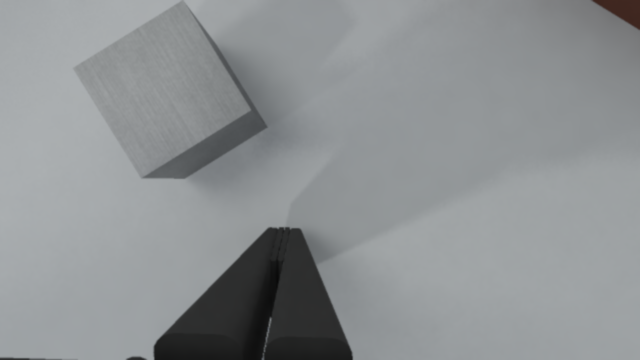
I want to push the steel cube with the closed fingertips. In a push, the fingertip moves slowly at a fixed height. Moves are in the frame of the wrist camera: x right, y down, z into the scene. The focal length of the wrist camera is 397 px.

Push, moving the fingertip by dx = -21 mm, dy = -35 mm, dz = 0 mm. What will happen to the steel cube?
It slides along with almost no turn.
